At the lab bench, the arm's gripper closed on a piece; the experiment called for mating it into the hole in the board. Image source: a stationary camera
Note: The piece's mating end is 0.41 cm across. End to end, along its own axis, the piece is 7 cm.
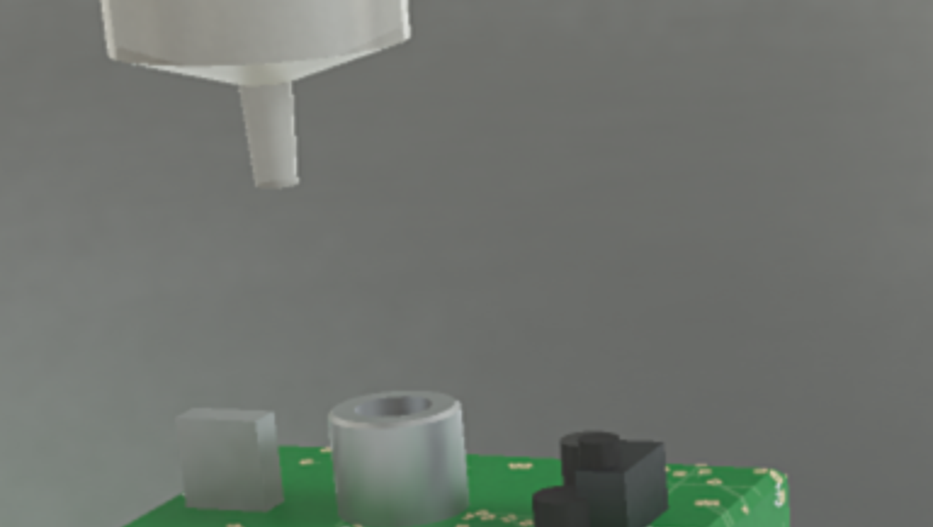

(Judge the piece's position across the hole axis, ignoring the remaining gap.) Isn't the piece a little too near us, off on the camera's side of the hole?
Yes
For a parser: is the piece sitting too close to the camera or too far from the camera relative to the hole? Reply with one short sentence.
It is too close to the camera.
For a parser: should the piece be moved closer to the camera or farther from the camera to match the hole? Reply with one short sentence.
It should be moved farther from the camera.
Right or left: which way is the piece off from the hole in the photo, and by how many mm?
Left, 7.6 mm
